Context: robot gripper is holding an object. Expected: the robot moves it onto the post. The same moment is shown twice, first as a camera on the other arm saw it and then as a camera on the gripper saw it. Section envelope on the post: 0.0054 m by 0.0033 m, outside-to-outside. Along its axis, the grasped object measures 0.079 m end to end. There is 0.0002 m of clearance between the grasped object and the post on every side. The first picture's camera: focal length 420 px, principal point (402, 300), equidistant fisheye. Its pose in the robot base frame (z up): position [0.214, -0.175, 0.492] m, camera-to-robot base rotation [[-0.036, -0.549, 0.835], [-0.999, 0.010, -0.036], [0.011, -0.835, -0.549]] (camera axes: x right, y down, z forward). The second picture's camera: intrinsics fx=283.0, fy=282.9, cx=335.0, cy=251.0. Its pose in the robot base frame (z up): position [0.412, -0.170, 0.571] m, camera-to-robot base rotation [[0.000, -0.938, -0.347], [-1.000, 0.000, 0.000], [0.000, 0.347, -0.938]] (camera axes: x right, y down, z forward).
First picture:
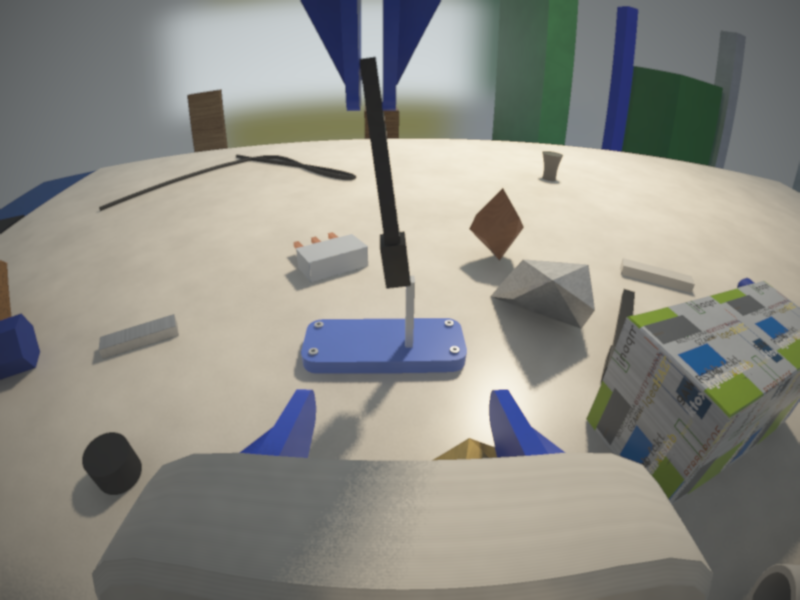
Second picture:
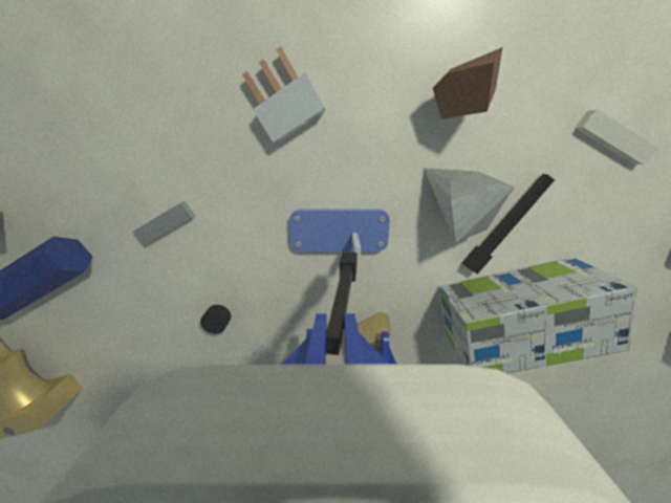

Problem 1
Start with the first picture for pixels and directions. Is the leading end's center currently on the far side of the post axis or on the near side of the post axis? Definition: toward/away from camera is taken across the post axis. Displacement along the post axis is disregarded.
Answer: near side
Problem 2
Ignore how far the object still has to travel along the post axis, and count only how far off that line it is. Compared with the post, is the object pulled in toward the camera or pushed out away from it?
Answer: Pulled in
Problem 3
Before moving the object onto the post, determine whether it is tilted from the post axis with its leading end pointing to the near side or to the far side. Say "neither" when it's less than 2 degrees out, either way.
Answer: neither
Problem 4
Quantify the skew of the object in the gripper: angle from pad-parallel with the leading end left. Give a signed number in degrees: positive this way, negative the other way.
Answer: -7
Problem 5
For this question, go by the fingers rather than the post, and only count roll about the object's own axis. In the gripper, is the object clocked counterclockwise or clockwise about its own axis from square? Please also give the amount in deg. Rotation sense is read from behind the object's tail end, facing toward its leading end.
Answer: 0 degrees
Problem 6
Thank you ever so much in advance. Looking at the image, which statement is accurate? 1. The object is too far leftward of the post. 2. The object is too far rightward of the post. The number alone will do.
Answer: 1
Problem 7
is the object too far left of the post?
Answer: yes
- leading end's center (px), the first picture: (398, 280)
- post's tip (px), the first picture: (410, 279)
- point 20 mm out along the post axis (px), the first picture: (411, 231)
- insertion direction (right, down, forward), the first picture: [-0.01, 0.84, 0.55]
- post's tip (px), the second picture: (357, 251)
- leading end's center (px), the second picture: (349, 260)
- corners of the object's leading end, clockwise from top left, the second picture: (342, 251), (357, 252), (357, 269), (342, 269)
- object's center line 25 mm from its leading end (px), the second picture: (346, 278)
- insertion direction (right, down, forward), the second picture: [0.00, -0.35, 0.94]
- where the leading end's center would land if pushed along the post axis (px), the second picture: (349, 259)
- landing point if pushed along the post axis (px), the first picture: (398, 285)
